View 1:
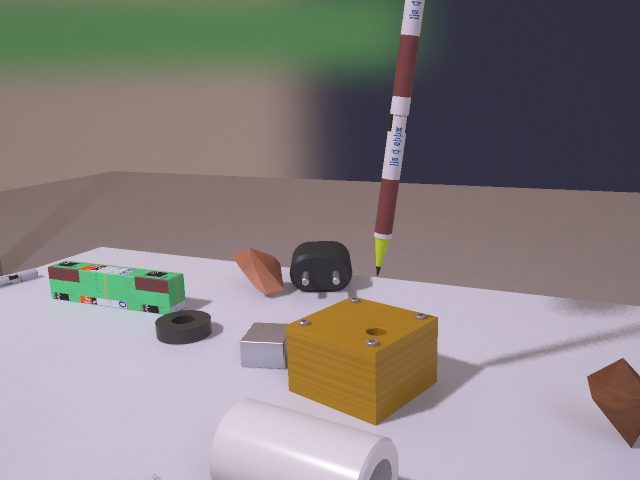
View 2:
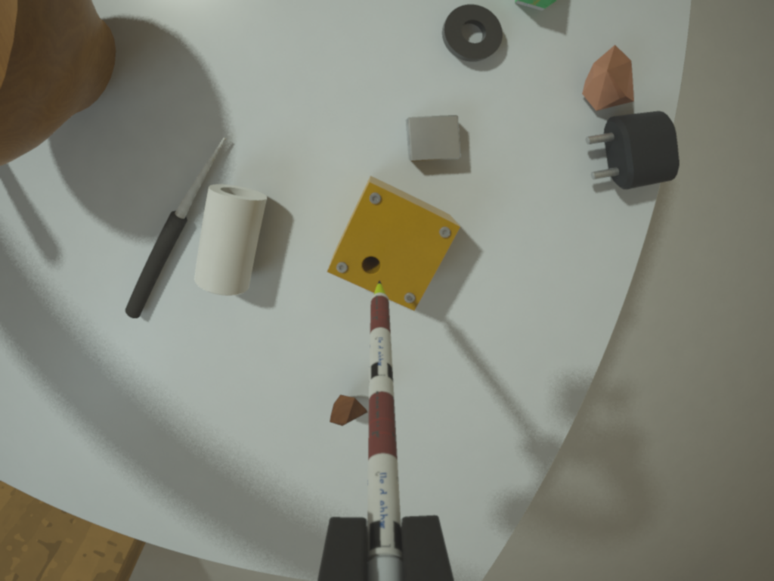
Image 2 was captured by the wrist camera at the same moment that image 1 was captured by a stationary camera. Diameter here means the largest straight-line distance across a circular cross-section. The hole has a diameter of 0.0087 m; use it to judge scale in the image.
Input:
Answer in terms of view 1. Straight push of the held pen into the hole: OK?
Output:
Not yet. Tilt the held pen's tail end 7.7° to the left, pivoting on its leading end. Shift the held pen 3.7 mm toward the viewer. Then slide it straight in.
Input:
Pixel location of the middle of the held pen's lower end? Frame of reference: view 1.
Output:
x=377, y=275
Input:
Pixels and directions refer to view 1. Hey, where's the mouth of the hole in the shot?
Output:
x=376, y=331
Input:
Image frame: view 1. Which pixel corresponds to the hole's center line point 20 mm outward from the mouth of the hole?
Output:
x=376, y=284
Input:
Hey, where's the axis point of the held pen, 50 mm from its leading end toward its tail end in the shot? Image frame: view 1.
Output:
x=394, y=153
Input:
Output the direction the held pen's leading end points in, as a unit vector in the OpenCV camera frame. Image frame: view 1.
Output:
[-0.10, 0.96, 0.27]
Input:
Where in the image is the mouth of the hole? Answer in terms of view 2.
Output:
x=371, y=265
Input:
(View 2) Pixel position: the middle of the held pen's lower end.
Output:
x=379, y=281
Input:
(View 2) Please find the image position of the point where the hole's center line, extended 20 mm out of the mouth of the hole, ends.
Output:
x=370, y=279
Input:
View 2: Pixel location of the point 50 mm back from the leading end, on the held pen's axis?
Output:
x=380, y=353
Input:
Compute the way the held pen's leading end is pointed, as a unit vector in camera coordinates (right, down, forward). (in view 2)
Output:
[-0.02, -0.48, 0.88]
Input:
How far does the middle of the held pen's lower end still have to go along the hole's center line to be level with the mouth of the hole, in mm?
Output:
22.8 mm
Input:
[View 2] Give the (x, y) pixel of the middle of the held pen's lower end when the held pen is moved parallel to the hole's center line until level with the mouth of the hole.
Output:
x=379, y=264
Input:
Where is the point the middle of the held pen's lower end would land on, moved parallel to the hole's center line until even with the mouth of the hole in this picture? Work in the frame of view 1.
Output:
x=377, y=327
